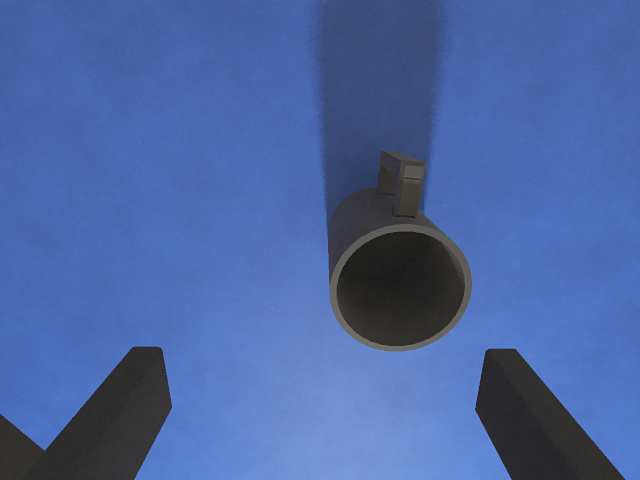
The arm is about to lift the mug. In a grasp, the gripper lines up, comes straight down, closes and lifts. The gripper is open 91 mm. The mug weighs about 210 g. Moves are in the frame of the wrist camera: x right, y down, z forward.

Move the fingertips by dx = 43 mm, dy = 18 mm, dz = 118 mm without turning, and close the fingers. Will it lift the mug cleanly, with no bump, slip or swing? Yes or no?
No
